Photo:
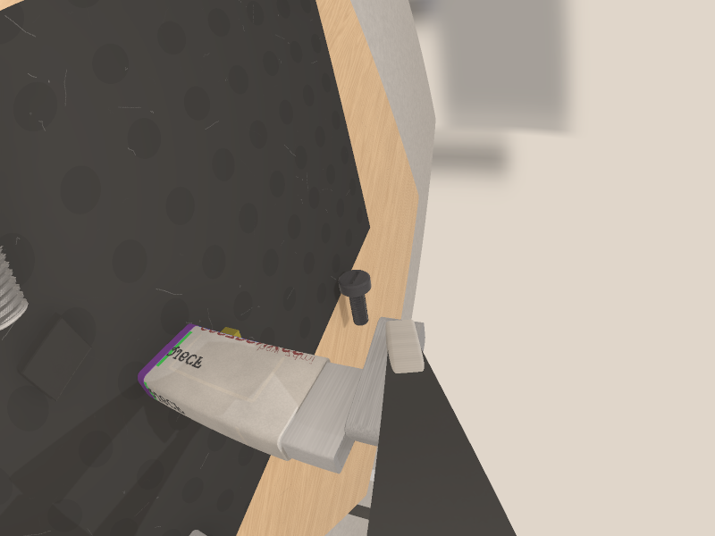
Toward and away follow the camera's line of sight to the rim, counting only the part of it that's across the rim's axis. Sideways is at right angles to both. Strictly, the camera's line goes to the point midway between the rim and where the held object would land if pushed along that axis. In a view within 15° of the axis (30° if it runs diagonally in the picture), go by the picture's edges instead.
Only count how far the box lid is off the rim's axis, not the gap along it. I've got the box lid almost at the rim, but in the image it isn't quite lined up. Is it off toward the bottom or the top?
top
